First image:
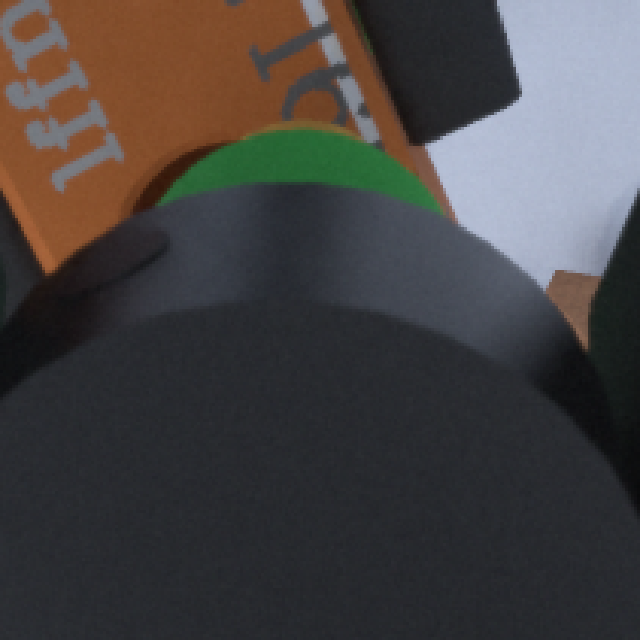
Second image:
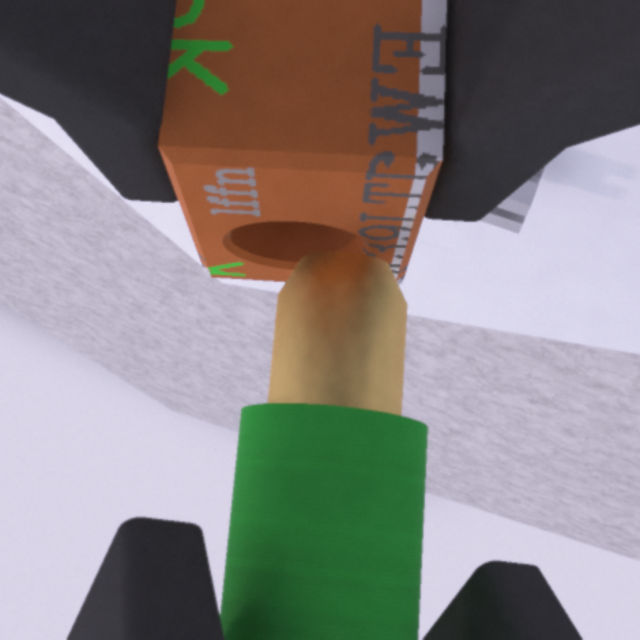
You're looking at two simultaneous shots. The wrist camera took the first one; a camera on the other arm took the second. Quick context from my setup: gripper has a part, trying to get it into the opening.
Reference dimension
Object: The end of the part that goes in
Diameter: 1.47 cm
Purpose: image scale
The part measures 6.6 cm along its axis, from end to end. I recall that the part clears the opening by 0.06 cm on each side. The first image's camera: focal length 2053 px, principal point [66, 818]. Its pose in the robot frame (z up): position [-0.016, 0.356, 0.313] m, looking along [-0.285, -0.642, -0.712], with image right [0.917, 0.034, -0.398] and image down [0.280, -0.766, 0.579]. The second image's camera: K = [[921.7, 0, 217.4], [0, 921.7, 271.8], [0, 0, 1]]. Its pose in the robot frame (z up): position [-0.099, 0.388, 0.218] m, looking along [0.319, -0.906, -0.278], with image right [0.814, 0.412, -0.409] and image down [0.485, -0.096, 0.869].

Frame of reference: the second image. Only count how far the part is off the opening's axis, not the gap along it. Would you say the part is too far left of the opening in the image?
No

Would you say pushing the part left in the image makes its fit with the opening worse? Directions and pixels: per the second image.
No

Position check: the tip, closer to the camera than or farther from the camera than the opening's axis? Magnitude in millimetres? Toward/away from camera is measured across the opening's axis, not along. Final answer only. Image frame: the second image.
1.4 mm closer

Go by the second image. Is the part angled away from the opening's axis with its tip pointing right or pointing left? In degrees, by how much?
1° right

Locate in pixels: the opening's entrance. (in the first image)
[234, 258]

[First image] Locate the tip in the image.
[300, 213]

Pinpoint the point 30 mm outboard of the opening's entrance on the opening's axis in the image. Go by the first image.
[215, 409]

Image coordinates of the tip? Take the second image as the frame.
[344, 265]

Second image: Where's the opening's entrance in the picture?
[296, 247]

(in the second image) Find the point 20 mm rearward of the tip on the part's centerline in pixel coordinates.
[331, 440]

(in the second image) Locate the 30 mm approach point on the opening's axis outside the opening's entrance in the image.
[276, 508]

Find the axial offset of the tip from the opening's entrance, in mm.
2.4

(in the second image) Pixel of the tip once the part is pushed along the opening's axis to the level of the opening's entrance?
[345, 246]

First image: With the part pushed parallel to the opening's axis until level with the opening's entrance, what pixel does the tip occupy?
[300, 204]

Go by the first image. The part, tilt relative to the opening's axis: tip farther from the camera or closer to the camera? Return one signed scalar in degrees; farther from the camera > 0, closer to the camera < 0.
-1
